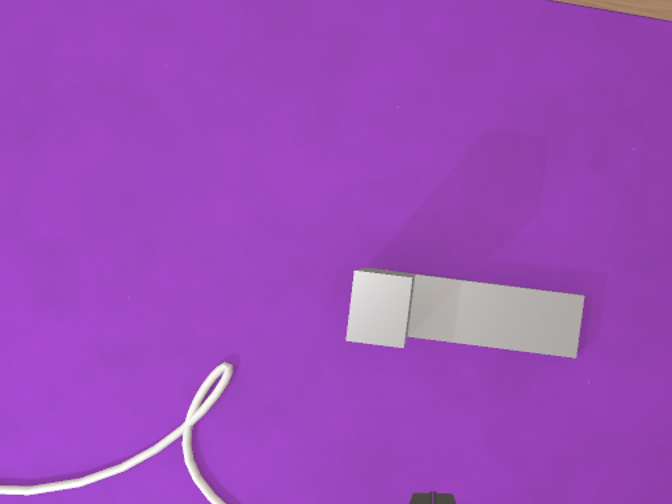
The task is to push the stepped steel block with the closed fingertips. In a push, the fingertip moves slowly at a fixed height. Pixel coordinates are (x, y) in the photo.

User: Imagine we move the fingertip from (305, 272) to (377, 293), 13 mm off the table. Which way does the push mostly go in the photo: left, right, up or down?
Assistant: right

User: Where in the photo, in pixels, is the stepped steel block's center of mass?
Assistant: (427, 309)

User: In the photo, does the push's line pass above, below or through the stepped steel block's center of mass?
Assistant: Through it

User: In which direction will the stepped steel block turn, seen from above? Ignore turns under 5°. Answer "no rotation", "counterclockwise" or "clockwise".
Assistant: no rotation
